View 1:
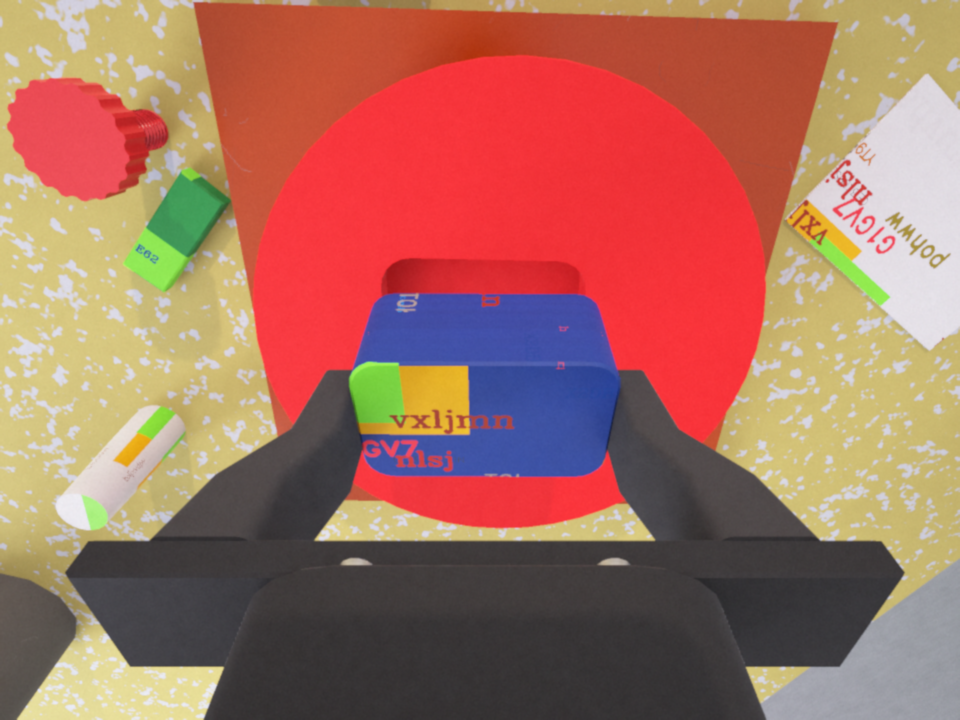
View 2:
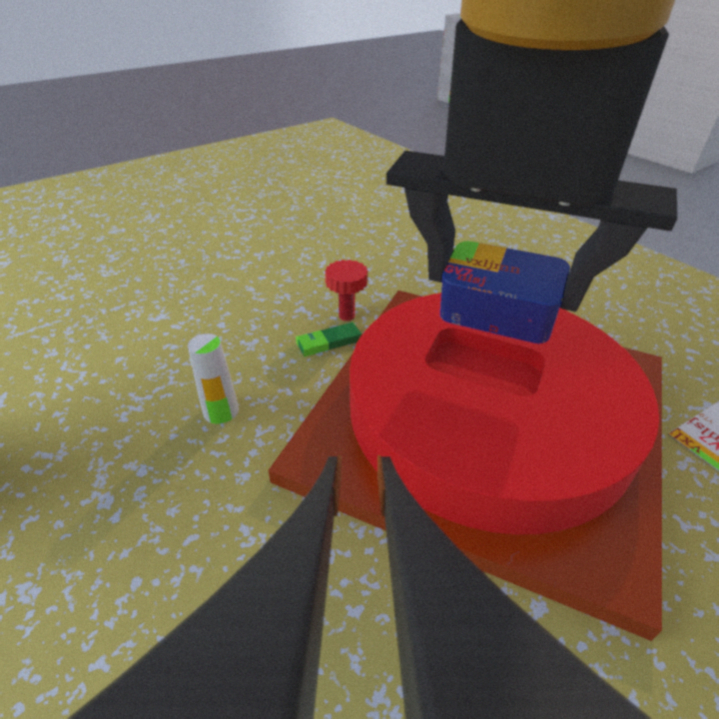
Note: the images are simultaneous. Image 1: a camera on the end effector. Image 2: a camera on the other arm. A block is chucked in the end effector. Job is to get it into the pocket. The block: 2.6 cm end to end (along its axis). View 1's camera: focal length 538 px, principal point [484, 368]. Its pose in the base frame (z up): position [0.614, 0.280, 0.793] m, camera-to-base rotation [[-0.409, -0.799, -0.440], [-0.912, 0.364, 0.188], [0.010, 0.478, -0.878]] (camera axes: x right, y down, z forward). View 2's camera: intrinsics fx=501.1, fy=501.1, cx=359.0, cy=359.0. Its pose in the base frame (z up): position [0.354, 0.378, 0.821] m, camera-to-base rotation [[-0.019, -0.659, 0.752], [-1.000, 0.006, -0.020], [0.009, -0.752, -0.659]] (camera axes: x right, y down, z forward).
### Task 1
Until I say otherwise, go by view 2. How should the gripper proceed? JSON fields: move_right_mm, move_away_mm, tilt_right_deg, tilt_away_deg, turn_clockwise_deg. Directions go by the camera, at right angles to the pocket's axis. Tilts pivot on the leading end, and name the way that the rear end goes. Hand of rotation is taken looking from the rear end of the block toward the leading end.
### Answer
{"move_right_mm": -0.8, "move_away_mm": -5.1, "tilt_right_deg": 2, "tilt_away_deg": 10, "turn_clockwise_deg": 1}
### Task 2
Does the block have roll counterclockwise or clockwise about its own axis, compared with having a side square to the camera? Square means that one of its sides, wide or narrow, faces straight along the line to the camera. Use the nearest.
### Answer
Clockwise
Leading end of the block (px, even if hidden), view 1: [485, 351]
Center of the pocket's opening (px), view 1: [482, 323]
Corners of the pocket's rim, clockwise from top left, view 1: [378, 257], [589, 261], [574, 381], [387, 378]
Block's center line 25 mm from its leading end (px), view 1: [484, 421]
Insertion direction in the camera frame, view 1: [-0.01, -0.48, 0.88]
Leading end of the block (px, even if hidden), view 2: [498, 310]
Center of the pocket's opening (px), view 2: [485, 359]
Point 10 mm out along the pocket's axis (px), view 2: [488, 344]
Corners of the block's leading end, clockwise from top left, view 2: [455, 279], [557, 300], [546, 346], [438, 320]
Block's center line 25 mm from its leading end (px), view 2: [505, 272]
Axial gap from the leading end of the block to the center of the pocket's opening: 29 mm
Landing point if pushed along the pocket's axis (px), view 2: [488, 353]
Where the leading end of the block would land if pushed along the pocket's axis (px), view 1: [484, 307]
